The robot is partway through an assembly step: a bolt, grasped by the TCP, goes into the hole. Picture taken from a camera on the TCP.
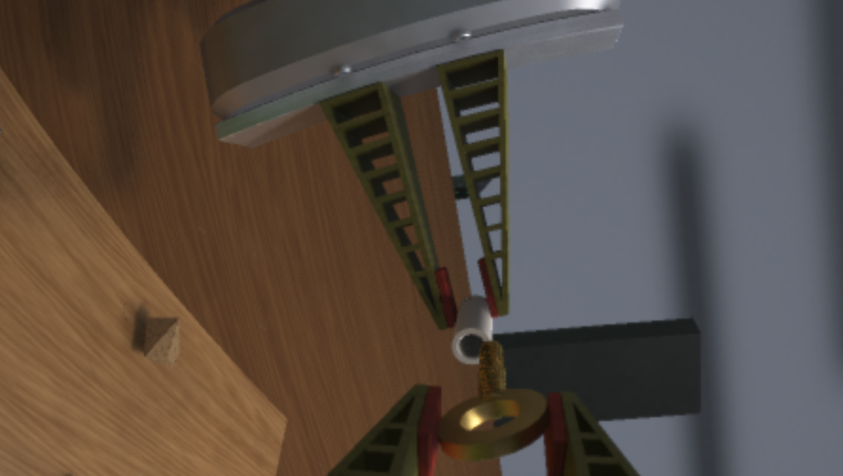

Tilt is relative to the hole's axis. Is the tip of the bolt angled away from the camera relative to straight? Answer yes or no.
yes
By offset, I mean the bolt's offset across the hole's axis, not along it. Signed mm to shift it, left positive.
5.2 mm
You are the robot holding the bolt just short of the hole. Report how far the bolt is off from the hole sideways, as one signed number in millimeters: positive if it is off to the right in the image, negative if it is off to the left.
+5.2 mm
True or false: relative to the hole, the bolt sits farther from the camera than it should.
False
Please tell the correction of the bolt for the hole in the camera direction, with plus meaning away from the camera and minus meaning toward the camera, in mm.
+3.3 mm
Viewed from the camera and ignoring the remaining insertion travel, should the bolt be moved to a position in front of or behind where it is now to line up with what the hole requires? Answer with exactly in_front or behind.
behind
